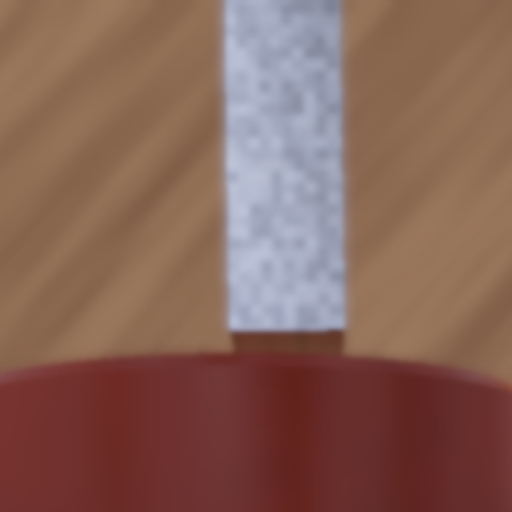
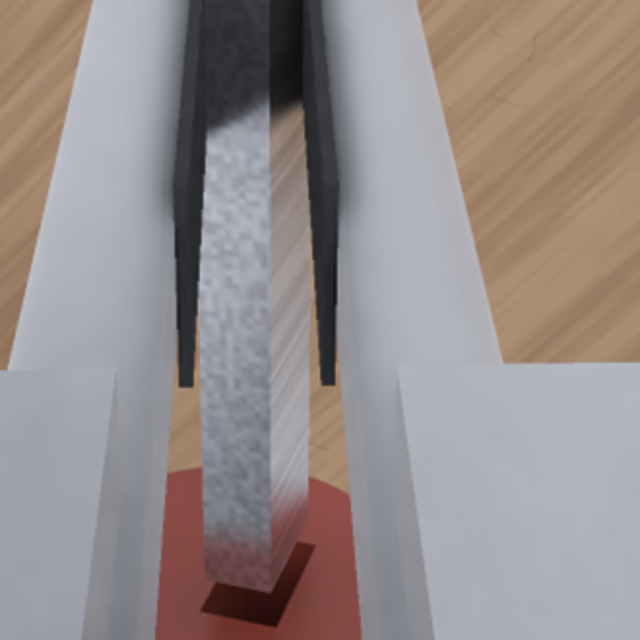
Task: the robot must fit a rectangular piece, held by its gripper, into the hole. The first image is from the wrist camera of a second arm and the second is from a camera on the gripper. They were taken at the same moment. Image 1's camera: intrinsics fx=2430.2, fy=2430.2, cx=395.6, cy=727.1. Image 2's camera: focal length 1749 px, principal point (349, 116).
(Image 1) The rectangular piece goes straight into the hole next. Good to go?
Yes. It's lined up and straight, so slide it straight in.
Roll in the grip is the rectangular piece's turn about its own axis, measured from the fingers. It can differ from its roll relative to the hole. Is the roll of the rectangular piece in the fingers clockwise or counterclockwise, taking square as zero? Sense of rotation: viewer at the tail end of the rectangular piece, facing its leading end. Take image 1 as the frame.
Clockwise
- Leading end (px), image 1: (288, 348)
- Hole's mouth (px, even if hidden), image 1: (294, 399)
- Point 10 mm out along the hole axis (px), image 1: (291, 206)
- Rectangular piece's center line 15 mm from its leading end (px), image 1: (284, 59)
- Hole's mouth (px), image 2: (259, 577)
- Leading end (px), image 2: (257, 548)
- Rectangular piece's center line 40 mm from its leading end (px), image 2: (255, 117)
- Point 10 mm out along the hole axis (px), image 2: (259, 480)
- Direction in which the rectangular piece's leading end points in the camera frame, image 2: [-0.02, 0.91, 0.42]
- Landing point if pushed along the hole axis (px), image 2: (257, 574)
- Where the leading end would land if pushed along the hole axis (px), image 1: (289, 400)
